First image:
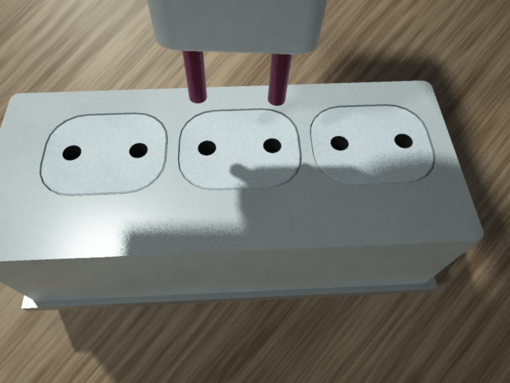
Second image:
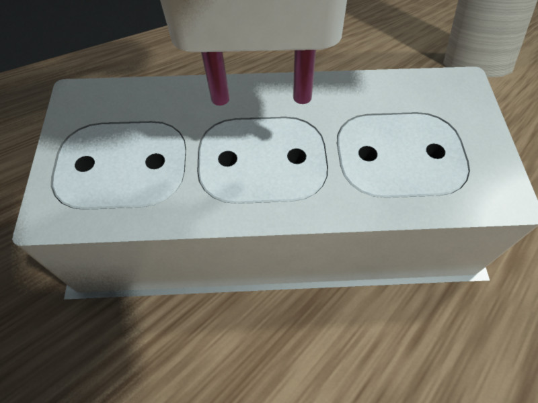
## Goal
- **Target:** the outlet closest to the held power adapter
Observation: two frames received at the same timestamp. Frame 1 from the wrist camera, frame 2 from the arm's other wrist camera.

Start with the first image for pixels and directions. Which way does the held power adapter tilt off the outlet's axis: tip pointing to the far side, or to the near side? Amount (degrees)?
0.4° to the near side
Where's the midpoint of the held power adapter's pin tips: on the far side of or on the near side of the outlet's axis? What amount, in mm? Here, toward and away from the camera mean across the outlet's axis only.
1.3 mm to the near side
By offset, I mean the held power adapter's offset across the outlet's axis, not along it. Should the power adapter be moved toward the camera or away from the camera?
away from the camera
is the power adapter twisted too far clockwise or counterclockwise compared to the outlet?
clockwise
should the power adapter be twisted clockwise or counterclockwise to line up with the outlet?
counterclockwise
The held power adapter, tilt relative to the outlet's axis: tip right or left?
left
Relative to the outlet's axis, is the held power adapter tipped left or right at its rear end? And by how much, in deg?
2.0° right
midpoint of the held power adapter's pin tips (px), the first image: (237, 99)
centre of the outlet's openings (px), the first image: (239, 146)
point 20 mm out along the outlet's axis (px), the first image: (237, 99)
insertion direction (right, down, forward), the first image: [-0.01, 0.49, 0.87]
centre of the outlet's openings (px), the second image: (262, 157)
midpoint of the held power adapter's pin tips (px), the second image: (261, 99)
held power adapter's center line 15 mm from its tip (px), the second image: (258, 47)
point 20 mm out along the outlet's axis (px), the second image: (261, 107)
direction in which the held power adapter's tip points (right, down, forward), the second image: [0.03, 0.48, 0.87]
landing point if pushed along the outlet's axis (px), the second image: (262, 153)
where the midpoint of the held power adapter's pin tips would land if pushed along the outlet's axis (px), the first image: (239, 150)
